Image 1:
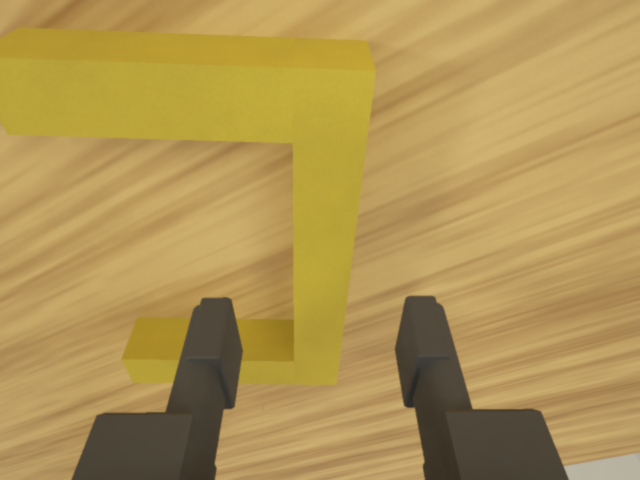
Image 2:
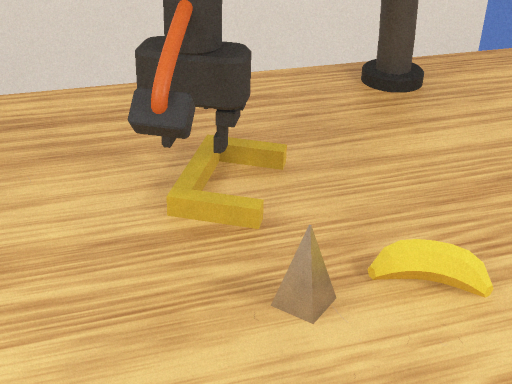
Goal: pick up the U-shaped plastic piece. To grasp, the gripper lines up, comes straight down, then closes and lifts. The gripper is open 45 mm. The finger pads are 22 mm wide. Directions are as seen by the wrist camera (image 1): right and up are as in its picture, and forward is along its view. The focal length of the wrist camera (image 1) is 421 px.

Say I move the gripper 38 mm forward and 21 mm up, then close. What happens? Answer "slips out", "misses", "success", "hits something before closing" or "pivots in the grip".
success
